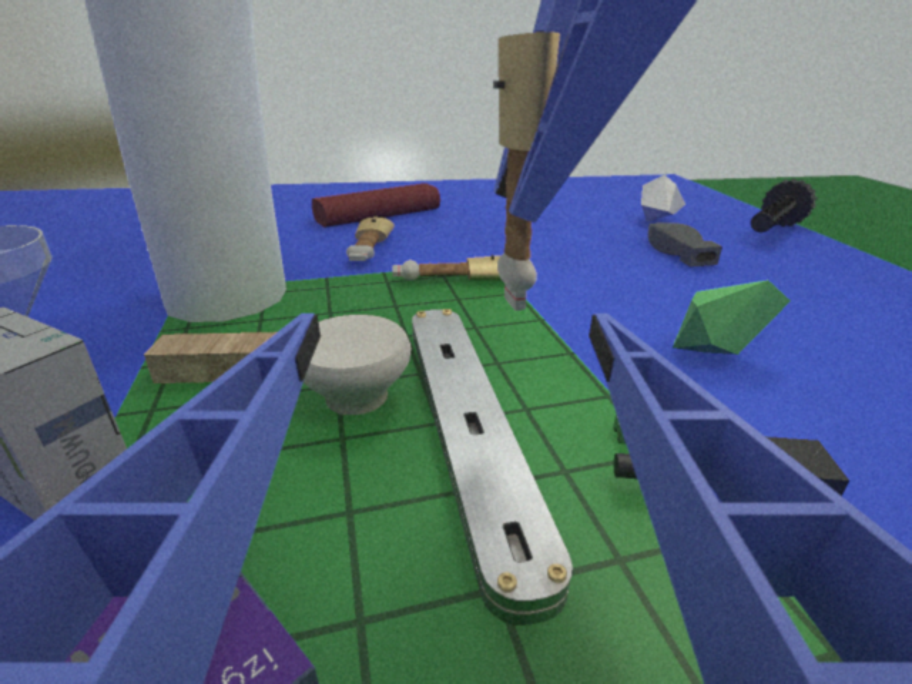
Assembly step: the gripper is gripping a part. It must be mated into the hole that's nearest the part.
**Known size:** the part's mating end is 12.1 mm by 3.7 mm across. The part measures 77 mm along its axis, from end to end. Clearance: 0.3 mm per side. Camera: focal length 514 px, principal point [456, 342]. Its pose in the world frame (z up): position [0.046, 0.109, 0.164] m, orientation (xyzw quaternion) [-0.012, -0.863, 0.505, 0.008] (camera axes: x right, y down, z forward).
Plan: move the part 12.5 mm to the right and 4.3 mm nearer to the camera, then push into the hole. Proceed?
Not yet. That move goes the wrong way. Tilt the part's top 2 degrees nearer to the camera, pivoting on its tip. Move the part 12.5 mm to the left and 4.3 mm nearer to the camera. Then push it straight in.
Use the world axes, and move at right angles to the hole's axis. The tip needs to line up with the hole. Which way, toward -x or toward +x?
+x
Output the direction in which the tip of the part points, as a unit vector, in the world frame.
[-0.01, 0.04, -1.00]
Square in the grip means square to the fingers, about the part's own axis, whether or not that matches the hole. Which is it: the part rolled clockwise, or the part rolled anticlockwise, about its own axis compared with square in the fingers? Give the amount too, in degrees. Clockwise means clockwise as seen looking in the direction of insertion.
5 degrees anticlockwise
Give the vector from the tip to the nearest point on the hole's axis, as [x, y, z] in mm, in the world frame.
[12.9, 2.8, 0.0]
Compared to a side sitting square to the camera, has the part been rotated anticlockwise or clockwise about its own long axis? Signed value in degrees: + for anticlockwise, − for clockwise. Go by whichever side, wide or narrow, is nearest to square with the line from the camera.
+19
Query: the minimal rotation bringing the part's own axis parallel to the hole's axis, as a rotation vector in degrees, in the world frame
[-2, 0, 0]
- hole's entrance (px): [473, 423]
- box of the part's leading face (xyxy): [504, 296, 525, 310]
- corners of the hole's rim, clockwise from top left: [464, 413], [475, 412], [483, 433], [471, 434]
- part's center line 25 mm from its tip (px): [518, 229]
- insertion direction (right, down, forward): [0.00, 0.87, 0.49]
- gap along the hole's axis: 47.5 mm
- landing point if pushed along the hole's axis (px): [507, 417]
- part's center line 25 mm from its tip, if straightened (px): [519, 230]
